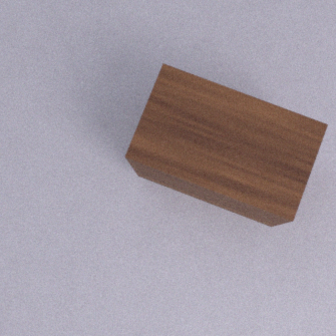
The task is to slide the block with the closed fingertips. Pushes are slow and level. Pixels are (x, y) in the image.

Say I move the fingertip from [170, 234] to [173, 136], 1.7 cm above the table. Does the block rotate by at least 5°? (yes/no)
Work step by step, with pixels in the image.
In the image, it goes mostly up.
The center of mass is at [222, 153].
The push's line passes left of the center of mass.
Pushing up, left of the center of mass, turns it clockwise.
Answer: yes
